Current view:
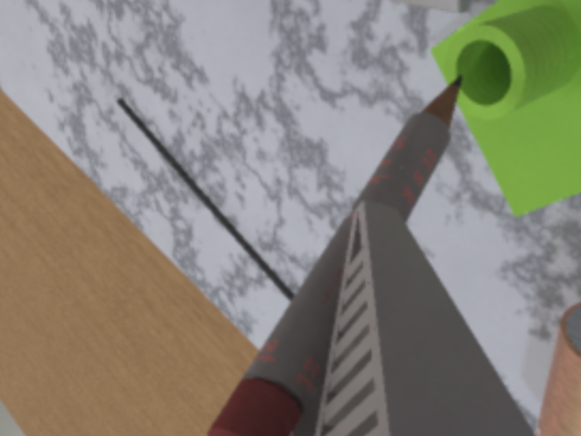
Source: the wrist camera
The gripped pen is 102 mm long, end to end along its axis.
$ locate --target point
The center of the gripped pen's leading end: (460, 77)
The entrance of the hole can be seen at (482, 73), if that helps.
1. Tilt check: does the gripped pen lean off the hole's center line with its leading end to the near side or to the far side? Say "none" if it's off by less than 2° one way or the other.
far side
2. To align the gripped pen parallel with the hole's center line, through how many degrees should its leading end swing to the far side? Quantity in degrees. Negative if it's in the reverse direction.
-8.8
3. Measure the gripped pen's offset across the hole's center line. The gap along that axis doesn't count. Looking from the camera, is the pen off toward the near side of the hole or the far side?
Far side
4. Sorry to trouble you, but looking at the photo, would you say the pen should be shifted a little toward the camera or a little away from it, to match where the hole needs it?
toward
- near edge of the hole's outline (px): (509, 62)
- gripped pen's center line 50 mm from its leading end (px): (380, 212)
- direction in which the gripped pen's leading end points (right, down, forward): [0.39, -0.65, 0.65]
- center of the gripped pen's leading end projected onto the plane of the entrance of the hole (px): (467, 74)
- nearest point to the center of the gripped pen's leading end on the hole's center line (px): (475, 76)
